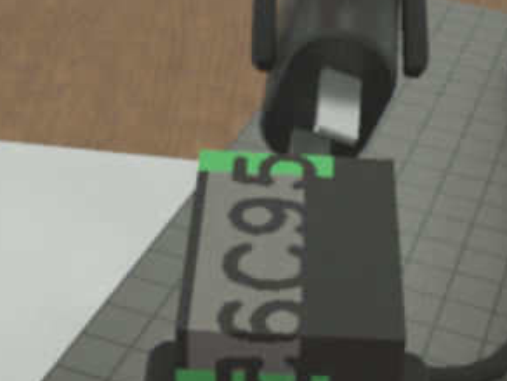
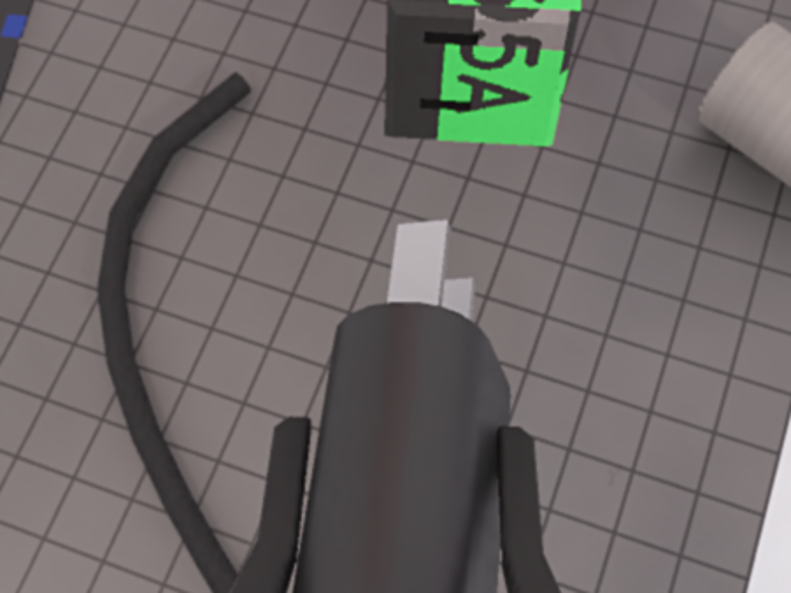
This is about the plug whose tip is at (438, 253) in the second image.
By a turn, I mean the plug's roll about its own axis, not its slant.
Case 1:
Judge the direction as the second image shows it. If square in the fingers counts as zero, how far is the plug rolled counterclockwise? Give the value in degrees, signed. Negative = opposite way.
+18
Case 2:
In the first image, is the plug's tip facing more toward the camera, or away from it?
toward
